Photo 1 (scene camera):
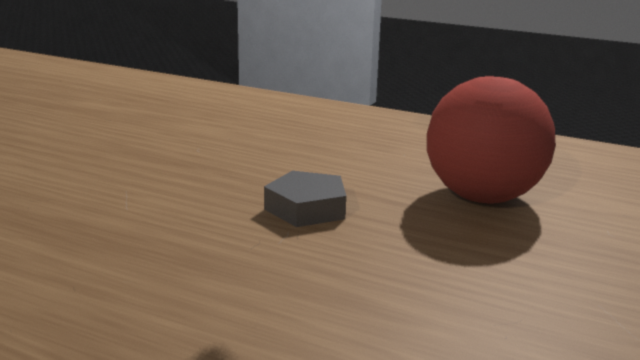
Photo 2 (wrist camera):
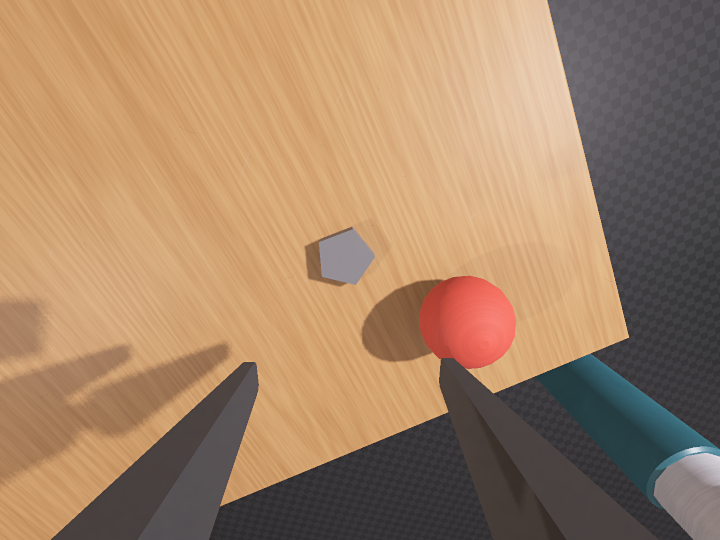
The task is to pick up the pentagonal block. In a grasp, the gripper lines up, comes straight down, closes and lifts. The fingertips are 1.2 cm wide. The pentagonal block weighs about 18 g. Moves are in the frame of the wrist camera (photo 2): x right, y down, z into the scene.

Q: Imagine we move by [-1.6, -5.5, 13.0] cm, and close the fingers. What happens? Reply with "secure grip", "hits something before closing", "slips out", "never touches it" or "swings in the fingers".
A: secure grip

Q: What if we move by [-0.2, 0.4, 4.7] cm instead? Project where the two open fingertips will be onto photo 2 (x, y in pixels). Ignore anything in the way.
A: [283, 353] and [415, 350]

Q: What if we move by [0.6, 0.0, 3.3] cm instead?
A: [291, 352] and [435, 349]

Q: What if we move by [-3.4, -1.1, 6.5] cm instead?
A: [236, 319] and [357, 317]

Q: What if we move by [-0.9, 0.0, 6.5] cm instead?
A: [278, 338] and [398, 335]

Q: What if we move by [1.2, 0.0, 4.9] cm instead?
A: [308, 344] and [438, 342]

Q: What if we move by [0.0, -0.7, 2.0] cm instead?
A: [271, 344] and [428, 341]

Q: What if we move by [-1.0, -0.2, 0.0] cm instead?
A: [231, 369] and [414, 366]

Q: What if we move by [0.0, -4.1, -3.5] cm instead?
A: [216, 272] and [471, 269]
